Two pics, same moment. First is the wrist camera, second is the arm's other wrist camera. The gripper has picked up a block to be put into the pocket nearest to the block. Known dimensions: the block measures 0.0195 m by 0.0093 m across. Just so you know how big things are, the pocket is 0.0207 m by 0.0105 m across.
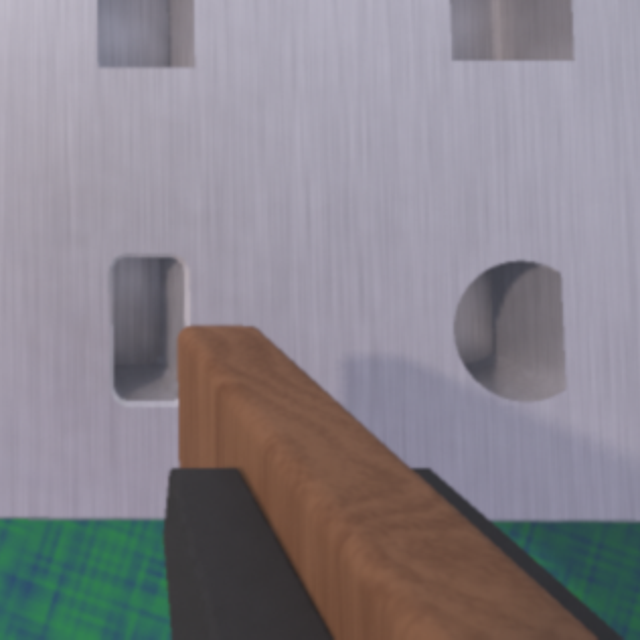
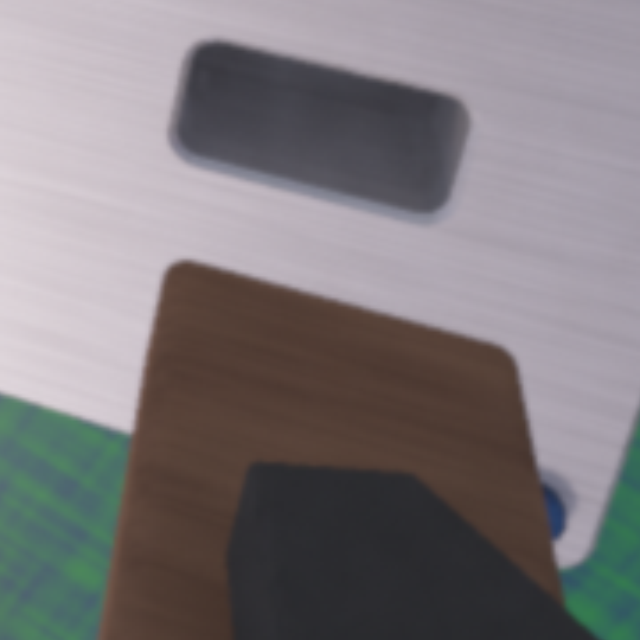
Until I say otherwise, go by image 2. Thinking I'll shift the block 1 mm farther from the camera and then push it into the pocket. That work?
Yes. It's already straight, so go ahead.
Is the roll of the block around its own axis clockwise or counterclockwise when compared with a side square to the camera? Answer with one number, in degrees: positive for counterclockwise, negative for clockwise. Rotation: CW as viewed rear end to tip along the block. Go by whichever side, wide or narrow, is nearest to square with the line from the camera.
-12
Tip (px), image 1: (220, 416)
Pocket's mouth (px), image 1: (149, 329)
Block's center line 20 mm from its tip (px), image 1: (285, 508)
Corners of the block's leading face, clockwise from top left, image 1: (176, 324), (263, 324), (266, 509), (178, 508)
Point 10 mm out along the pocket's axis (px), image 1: (165, 350)
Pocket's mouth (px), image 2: (318, 130)
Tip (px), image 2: (322, 362)
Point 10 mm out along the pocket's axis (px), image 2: (317, 191)
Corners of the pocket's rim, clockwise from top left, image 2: (195, 38), (478, 105), (444, 224), (170, 153)
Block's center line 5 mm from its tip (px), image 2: (322, 415)
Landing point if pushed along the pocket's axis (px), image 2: (323, 120)
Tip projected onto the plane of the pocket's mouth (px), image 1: (156, 331)
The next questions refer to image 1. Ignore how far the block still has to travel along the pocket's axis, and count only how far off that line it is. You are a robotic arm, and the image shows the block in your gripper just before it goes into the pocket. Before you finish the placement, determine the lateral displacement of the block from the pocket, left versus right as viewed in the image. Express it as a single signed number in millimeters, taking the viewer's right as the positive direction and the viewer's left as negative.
+1 mm
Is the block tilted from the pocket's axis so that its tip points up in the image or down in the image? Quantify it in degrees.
1° up
